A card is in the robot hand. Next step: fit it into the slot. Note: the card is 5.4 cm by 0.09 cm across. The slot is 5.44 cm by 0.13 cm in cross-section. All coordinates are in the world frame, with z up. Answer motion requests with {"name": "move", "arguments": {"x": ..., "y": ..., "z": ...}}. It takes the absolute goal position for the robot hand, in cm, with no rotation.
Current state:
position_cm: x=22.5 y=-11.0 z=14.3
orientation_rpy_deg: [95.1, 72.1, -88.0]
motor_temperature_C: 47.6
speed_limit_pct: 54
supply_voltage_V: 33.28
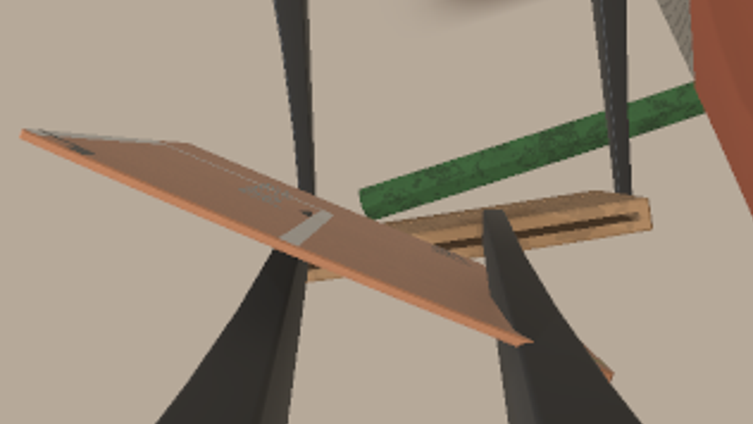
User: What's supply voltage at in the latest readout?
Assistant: 33.28 V
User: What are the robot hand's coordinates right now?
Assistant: x=22.5 y=-11.0 z=14.3
